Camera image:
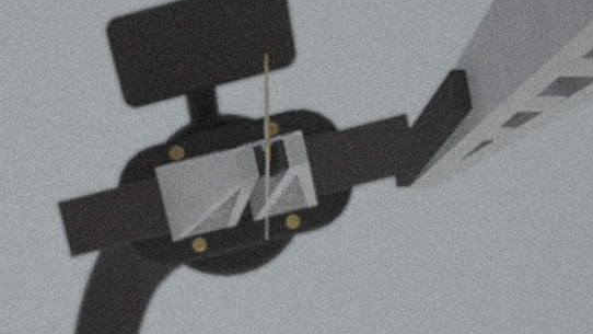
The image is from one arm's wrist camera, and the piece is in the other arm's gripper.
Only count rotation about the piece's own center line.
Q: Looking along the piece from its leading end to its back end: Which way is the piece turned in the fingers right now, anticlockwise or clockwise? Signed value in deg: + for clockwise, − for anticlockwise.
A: 14
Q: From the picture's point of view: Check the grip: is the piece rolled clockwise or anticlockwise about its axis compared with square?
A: Clockwise
